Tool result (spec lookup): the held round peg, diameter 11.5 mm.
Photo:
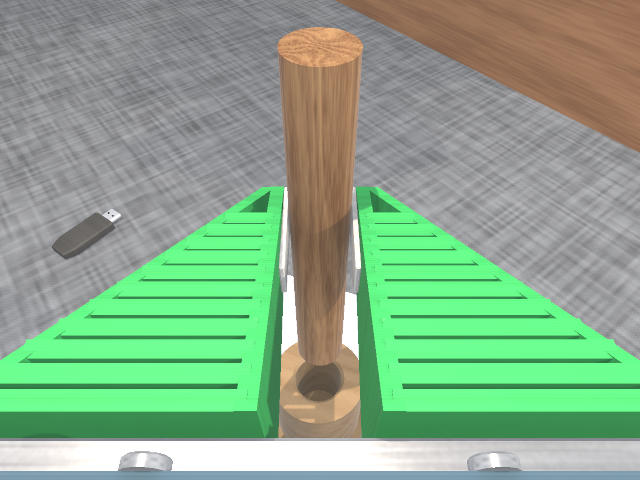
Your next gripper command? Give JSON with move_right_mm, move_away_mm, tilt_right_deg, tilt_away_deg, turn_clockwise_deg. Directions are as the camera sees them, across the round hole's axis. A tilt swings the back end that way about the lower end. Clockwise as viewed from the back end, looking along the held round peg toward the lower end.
{"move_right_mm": -0.5, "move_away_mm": -0.1, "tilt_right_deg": 0, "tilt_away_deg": 0, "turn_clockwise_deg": 0}
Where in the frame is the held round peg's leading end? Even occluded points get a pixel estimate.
[319, 345]
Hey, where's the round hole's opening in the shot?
[318, 377]
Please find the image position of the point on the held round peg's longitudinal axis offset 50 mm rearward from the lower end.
[320, 207]
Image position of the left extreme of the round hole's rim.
[295, 377]
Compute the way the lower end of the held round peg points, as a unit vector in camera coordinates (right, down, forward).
[0.00, 0.67, 0.74]
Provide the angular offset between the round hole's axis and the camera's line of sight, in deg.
25.6°
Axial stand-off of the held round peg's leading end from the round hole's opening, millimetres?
19 mm
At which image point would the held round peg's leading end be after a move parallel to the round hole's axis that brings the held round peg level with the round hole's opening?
[319, 377]
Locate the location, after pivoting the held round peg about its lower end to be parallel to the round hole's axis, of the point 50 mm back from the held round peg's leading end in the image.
[319, 207]
